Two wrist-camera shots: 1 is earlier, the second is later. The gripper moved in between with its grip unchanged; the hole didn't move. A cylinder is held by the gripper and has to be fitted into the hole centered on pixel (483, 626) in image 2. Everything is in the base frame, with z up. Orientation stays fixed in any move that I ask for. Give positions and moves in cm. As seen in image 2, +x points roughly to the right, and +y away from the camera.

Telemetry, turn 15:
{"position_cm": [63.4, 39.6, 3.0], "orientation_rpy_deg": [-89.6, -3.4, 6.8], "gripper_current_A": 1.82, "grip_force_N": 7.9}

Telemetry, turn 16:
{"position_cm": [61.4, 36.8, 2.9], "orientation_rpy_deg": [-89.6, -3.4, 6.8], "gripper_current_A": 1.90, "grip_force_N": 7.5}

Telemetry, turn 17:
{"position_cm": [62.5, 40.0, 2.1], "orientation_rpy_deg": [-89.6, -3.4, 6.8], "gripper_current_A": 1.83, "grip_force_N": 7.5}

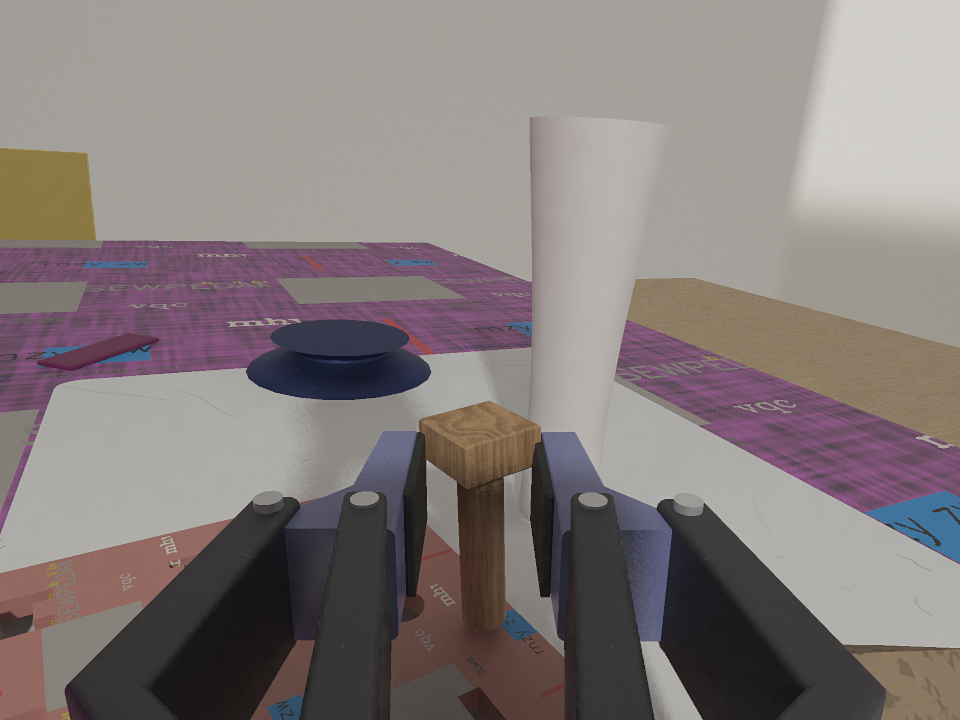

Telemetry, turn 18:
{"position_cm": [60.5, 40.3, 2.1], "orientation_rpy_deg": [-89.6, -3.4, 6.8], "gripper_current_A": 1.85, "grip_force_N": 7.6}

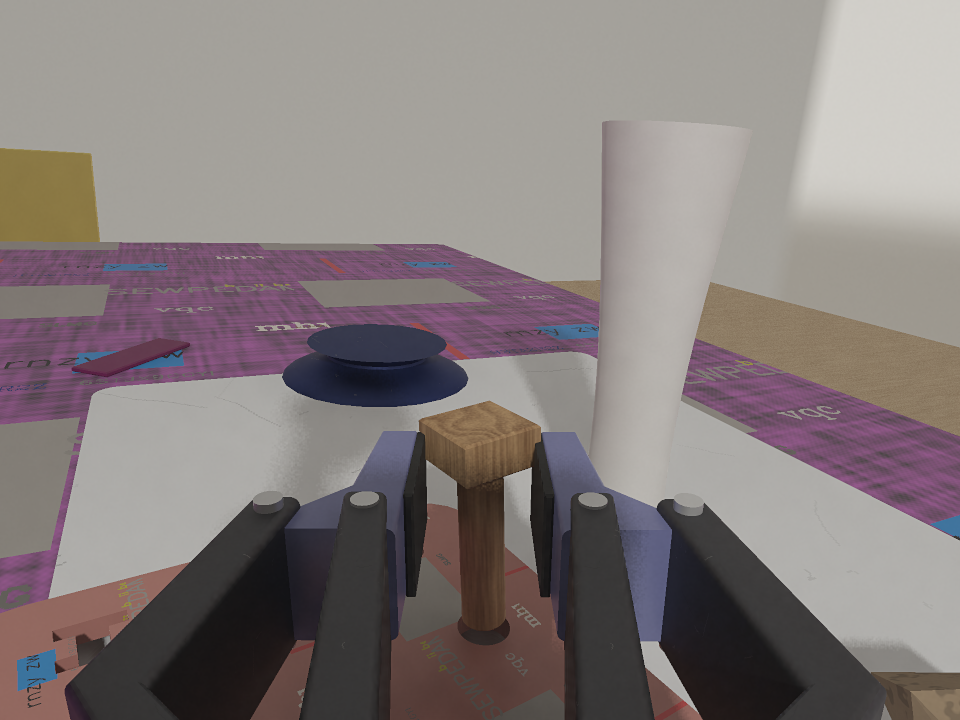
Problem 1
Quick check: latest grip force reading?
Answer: 7.6 N

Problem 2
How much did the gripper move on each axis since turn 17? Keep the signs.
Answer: [-2.0, 0.3, 0.0]

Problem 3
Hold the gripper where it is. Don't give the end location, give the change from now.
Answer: [0.0, 0.0, 0.0]

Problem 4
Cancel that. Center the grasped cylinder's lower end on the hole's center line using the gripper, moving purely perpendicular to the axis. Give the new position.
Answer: [60.5, 40.2, 2.1]
